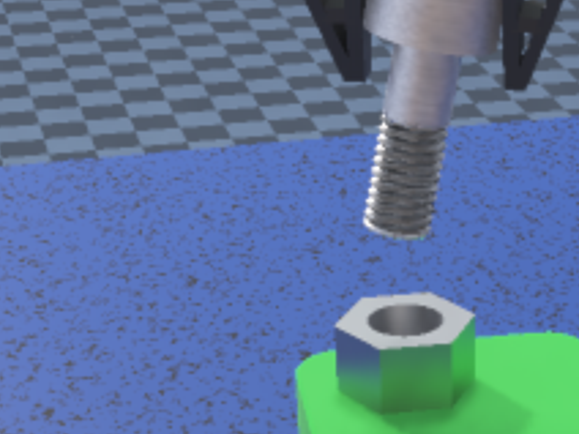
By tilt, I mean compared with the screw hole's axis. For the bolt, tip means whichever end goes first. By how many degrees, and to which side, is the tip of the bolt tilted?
10° to the left

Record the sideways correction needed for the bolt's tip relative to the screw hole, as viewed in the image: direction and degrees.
Right, 10°

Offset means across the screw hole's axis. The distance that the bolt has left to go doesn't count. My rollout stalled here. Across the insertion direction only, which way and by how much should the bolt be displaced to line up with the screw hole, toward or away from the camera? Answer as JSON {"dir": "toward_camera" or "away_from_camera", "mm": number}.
{"dir": "away_from_camera", "mm": 6.4}

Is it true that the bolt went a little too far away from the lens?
No

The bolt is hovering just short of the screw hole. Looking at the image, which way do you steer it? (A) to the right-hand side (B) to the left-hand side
A

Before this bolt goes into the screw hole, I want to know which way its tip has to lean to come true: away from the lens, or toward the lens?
Away from the lens

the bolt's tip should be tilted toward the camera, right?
no

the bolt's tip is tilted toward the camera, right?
yes
